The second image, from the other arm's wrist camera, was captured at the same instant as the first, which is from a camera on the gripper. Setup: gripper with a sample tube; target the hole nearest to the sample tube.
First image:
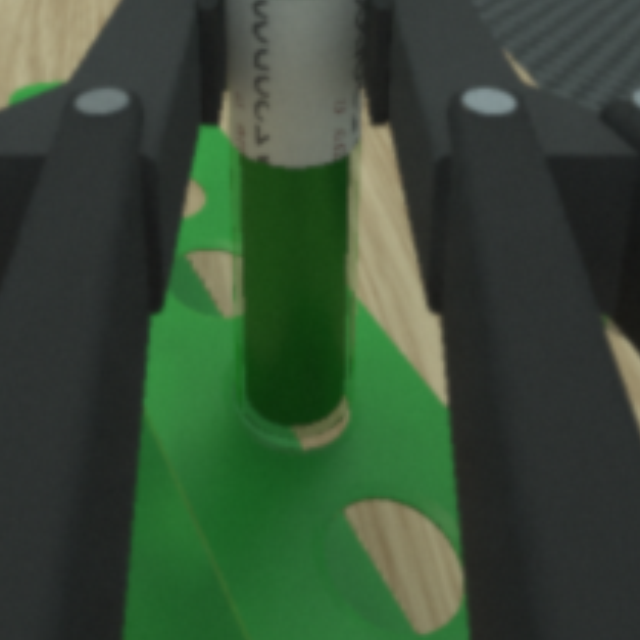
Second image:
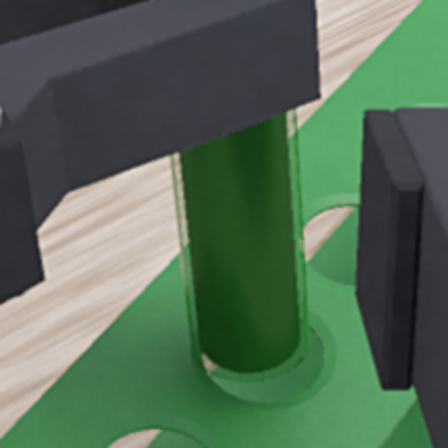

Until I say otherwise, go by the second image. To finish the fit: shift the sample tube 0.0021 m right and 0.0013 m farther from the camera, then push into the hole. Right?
Not yet. Swing the sample tube's back end 6° right and 9° closer to the camera, pivoting on its bottom. Then make that move, and guide it straight in.
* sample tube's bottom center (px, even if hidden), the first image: (294, 394)
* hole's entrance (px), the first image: (292, 394)
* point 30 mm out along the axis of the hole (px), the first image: (327, 244)
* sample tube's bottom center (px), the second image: (250, 346)
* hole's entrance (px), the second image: (263, 350)
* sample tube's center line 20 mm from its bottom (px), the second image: (242, 247)
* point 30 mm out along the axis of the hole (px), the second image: (270, 221)
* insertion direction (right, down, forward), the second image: [0.01, 0.75, 0.66]
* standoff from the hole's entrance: 0.0024 m
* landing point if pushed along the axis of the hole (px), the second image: (250, 355)
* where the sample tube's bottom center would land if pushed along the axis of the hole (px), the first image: (292, 405)
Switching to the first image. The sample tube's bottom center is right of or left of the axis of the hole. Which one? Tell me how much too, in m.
0.0005 m right
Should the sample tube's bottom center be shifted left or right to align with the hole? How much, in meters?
0.0005 m left
